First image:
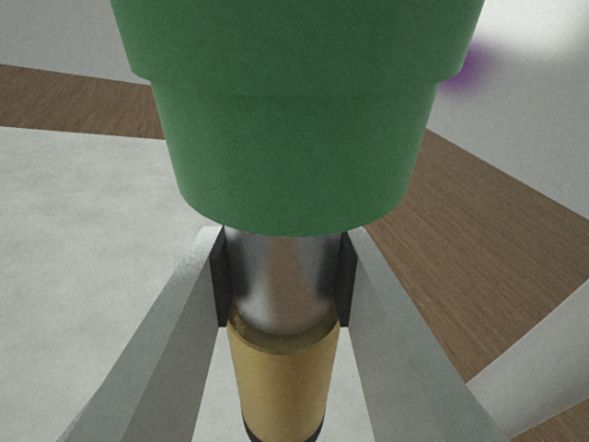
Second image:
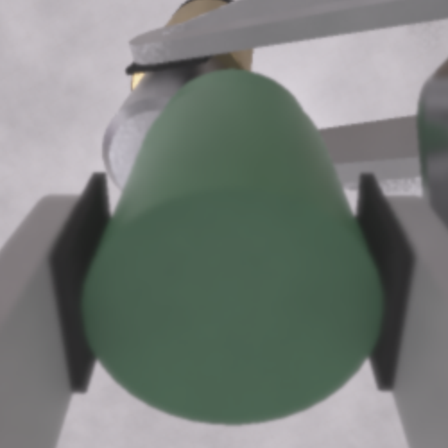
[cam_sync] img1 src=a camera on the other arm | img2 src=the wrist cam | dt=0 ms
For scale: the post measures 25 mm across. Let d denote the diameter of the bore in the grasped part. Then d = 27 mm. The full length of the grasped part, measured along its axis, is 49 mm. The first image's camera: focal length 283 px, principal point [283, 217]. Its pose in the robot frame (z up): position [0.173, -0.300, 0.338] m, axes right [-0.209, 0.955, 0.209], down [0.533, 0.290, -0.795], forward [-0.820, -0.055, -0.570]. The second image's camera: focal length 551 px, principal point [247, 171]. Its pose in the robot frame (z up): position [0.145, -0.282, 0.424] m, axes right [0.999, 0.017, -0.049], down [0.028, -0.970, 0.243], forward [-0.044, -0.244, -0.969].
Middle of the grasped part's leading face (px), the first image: [291, 166]
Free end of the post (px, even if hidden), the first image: [283, 137]
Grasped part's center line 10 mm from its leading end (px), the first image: [292, 87]
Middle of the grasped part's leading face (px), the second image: [233, 145]
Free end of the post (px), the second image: [163, 161]
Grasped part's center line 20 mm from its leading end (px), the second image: [233, 194]
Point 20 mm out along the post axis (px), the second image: [142, 213]
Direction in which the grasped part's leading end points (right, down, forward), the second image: [-0.02, -0.43, 0.90]
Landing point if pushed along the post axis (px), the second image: [234, 143]
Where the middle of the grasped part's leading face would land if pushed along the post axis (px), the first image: [291, 172]

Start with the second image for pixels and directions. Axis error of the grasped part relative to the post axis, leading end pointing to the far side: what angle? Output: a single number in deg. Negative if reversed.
1

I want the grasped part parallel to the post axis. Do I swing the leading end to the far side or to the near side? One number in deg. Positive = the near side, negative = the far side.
1

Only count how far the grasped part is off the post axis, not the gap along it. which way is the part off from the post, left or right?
right

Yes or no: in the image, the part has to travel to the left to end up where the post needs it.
Yes

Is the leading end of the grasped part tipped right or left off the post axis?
Left

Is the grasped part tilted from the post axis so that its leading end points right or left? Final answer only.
Left

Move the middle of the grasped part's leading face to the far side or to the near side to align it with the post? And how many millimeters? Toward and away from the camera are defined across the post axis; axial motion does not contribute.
8 mm to the far side

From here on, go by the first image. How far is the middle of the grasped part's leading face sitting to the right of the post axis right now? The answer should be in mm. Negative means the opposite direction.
1

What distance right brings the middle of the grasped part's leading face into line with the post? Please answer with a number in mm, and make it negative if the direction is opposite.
-1
